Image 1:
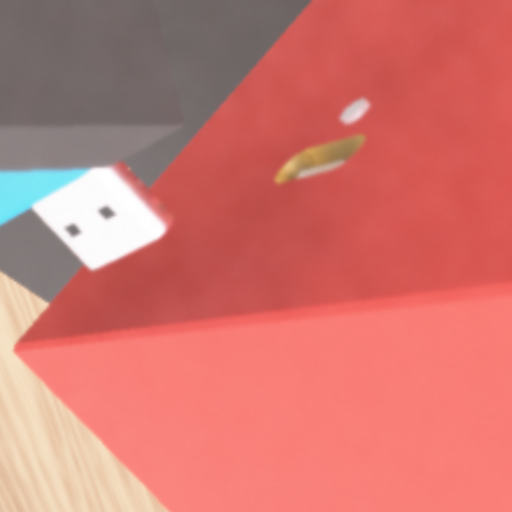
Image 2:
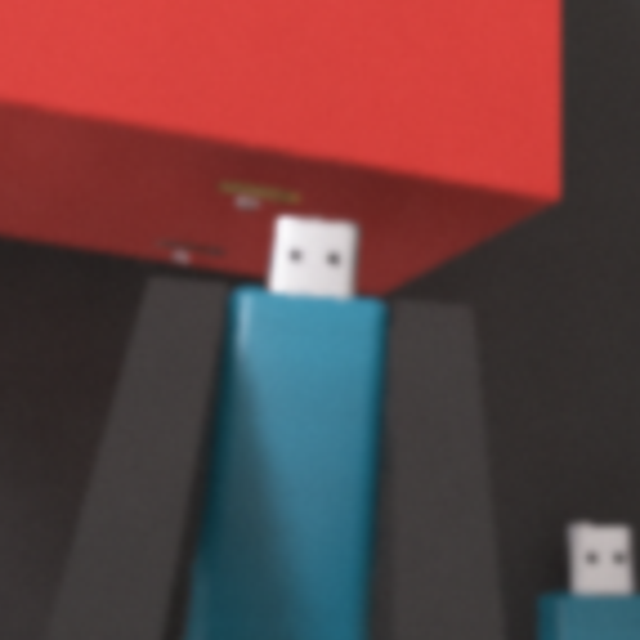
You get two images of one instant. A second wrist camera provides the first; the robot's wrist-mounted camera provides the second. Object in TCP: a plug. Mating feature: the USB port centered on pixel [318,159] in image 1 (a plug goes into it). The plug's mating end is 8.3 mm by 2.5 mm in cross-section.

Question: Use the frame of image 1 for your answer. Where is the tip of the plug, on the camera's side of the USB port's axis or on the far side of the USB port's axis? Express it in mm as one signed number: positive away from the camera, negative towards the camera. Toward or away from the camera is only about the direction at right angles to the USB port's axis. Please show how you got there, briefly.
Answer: Image 1: leading end at (132, 245), USB port at (318, 159)
Image 2: leading end at (317, 222), USB port at (258, 192)
Let g be the gap along the axis, d the offset away from image 1's camera, and s the offset to the right in image 1
s ≈ -12.6 mm
In image 1 it looks 3.6 mm out along the axis: 0.96 g + 0.29 d + 0.02 s = 3.6
In image 2 it looks 6.0 mm across the axis (right is positive): 0.75 d - 0.67 s = 6.0
Solving: g = 5.0 mm, d = -3.3 mm
=> -3.3
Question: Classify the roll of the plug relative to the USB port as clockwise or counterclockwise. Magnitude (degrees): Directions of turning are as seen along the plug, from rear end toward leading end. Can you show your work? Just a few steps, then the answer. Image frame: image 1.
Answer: Across its leading end, its midline runs from (124, 257) to (141, 232)
Matched to the USB port, that would run from (121, 258) to (144, 231)
So it's rolled about 17° counterclockwise
=> Counterclockwise, 17°
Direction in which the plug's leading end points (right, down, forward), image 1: [0.69, 0.70, 0.18]
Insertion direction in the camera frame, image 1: [0.69, 0.70, 0.18]
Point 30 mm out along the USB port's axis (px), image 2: (218, 539)
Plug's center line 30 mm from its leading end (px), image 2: (282, 605)
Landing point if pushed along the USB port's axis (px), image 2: (322, 167)
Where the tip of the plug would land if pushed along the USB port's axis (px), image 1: (183, 298)
